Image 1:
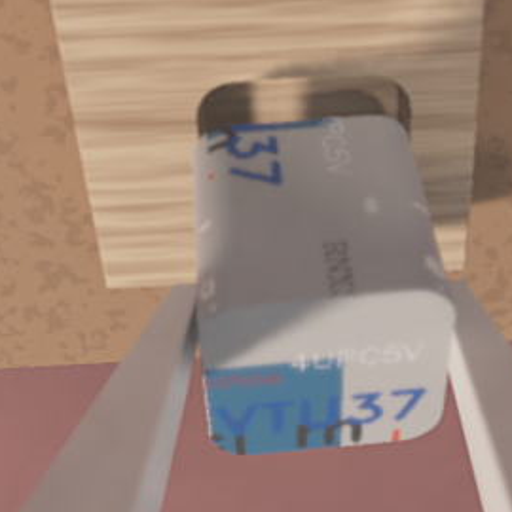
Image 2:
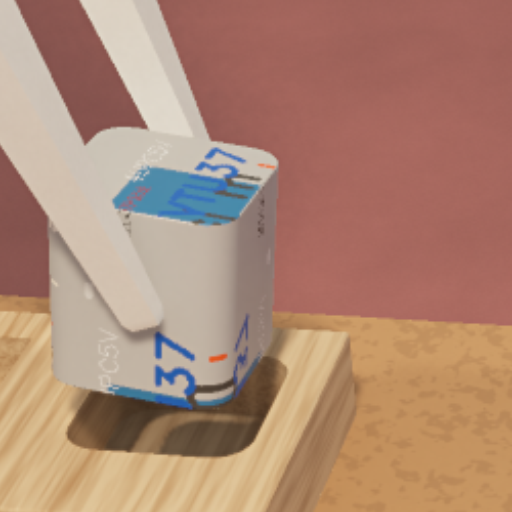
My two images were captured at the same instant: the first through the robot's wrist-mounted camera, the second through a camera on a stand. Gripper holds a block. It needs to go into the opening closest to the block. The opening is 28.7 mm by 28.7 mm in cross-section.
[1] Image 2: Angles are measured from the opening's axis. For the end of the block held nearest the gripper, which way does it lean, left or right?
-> right

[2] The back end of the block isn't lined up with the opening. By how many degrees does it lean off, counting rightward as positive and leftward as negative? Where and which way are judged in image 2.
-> +8°

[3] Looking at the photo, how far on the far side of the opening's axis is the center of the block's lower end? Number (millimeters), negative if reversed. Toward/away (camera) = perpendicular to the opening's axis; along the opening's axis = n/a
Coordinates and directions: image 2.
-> 0

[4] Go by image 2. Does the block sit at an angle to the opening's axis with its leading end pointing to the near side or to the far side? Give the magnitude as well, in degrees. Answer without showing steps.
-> 1° to the near side

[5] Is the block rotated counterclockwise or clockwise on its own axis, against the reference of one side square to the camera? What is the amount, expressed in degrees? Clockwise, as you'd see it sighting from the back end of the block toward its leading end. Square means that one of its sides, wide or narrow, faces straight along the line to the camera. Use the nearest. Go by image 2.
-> 19° clockwise

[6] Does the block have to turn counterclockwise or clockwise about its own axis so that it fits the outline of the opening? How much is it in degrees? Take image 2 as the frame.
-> 1° counterclockwise

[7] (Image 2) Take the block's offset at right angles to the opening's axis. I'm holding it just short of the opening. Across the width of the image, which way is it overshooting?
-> To the left.

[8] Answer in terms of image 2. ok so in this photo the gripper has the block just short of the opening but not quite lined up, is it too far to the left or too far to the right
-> too far to the left
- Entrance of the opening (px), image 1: (306, 168)
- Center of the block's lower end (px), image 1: (302, 199)
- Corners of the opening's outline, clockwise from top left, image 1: (191, 83), (412, 72), (408, 242), (211, 253)
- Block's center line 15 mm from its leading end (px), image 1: (314, 286)
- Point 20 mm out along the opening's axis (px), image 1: (312, 262)
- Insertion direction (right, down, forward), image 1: [-0.05, -0.56, 0.82]
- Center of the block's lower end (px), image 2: (164, 355)
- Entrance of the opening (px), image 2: (178, 401)
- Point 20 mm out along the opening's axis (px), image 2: (161, 282)
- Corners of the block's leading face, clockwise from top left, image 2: (108, 299), (279, 330), (224, 415), (41, 381)
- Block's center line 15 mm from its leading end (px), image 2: (164, 262)
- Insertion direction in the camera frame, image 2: [0.05, 0.79, 0.61]
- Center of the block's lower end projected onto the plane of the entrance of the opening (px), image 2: (171, 403)
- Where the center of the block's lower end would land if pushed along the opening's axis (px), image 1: (300, 163)
